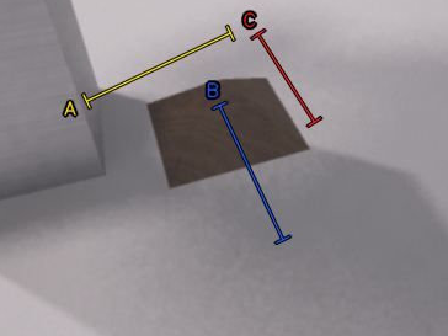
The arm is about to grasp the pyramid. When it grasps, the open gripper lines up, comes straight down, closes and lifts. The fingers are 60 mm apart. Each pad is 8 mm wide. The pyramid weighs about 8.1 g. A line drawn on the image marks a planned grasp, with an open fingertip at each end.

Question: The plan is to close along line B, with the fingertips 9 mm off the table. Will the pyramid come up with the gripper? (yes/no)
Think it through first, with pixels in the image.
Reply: Open fingertips: (219, 105) and (283, 239)
Way in: a finger hits the pyramid at (224, 82).
Answer: no
